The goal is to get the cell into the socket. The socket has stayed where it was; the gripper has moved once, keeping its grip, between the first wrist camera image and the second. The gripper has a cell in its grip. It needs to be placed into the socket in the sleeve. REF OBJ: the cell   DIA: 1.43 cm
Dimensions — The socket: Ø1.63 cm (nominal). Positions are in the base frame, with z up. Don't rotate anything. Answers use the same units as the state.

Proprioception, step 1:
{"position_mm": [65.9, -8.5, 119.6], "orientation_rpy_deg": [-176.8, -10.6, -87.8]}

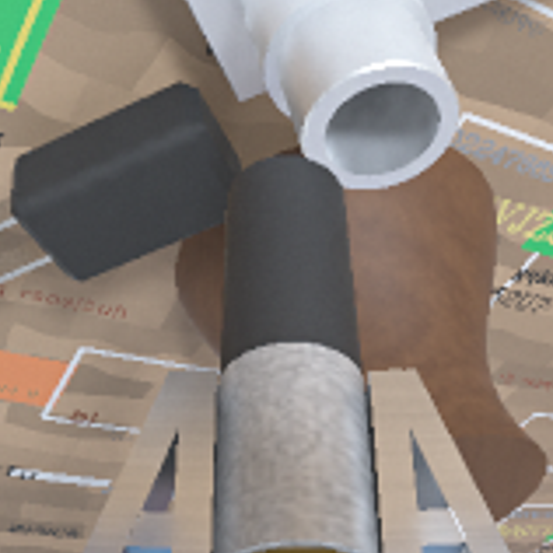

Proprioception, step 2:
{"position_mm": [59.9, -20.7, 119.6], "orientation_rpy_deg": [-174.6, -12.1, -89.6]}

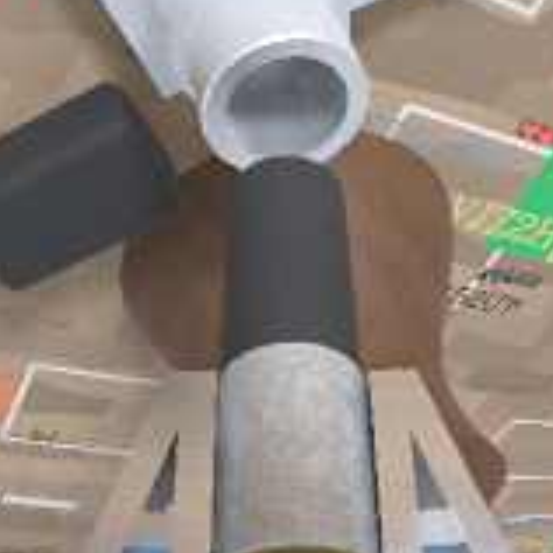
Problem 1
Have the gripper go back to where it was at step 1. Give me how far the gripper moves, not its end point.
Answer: [6.0, 12.2, 0.0]
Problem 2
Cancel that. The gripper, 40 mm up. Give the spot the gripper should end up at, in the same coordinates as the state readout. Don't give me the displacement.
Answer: [59.9, -20.7, 159.6]
